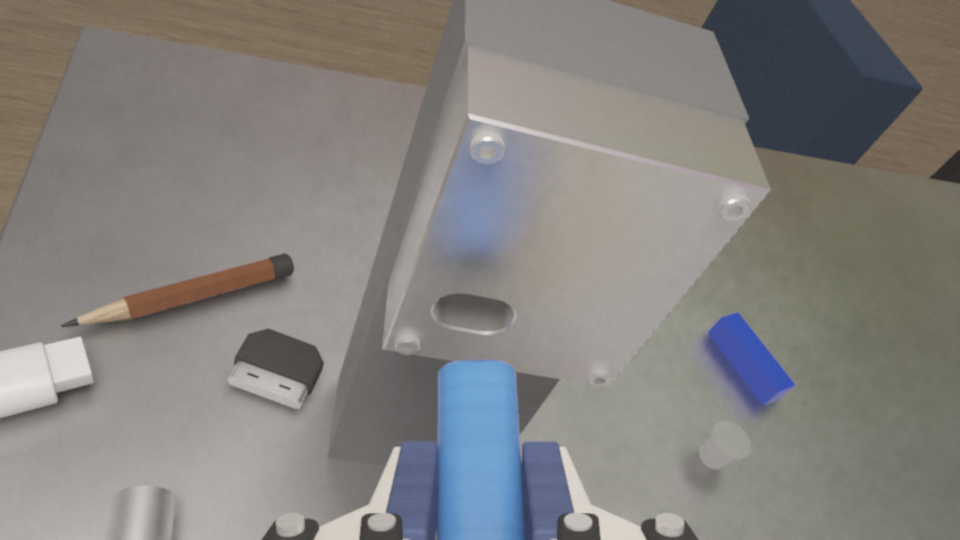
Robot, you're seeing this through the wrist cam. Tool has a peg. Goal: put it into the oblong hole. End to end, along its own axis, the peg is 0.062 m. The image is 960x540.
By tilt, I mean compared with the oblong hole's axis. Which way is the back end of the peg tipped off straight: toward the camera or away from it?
The back end is tipped away from the camera.
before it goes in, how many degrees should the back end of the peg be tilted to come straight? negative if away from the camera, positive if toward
+5°
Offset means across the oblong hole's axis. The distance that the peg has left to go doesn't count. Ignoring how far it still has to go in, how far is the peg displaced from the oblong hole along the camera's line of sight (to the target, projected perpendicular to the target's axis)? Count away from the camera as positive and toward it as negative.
-0.9 mm
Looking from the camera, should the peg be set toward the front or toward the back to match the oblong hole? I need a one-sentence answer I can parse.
It should be set toward the back.
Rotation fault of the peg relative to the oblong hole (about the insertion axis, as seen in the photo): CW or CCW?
CCW
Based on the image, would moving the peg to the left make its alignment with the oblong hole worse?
No
